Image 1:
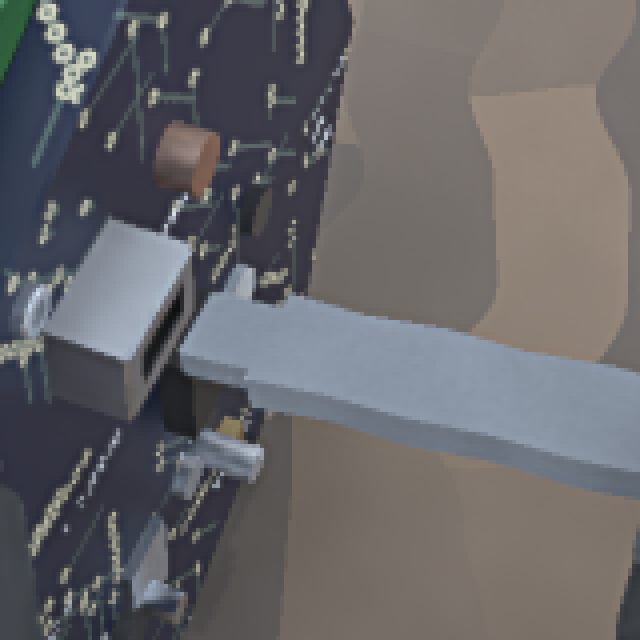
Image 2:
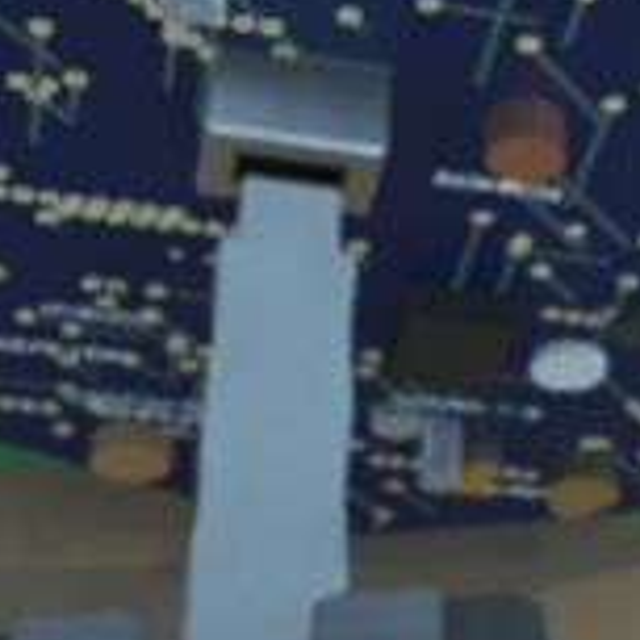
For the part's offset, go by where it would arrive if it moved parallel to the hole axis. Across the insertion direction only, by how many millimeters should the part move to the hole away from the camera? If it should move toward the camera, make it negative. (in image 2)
+2 mm
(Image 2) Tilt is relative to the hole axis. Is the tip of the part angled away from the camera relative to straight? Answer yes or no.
yes
